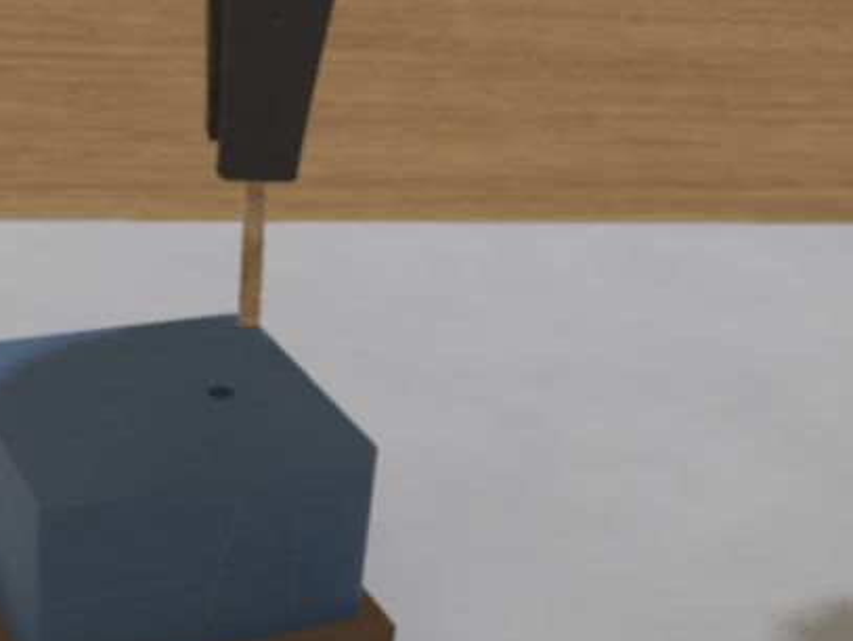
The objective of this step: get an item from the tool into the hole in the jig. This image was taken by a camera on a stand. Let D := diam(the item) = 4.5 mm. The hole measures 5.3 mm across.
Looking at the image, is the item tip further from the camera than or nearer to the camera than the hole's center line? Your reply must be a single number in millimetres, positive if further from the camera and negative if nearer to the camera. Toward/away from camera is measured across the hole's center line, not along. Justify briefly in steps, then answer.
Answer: Tip at [248, 326], hole at [221, 392]
Gap along the axis ≈ 11.3 mm
Pushed straight in, it lands at [244, 376]
Its miss has a component of 18.4 px further from the camera
Scale that way ≈ 2.27 px/mm
Offset = 18.4 / 2.27 = 8.1 mm
So: 8.1
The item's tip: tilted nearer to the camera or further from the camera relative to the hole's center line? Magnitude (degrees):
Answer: Nearer, 33 degrees
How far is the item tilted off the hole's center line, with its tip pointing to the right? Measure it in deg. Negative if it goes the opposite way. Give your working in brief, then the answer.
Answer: Tip at [248, 326]
20 mm back along its center line: [253, 230]
If it were straight, that would be at [256, 235]
The difference has a component of 2.8 px to the left
At about 4.95 px/mm, that's 2.8 / 4.95 = 0.6 mm
Its rear end leans asin(0.6 / 20) = 2° that way, so its tip points to the right
So: 2
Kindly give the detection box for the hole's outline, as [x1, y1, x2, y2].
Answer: [207, 386, 234, 399]
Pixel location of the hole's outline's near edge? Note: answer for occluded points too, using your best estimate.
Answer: [220, 399]
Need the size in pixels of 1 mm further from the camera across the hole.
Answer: 2.3
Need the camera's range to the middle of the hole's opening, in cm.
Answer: 34.2 cm
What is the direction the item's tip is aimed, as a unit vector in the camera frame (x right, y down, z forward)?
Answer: [-0.04, 0.97, -0.22]
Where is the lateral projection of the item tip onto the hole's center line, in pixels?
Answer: [225, 342]
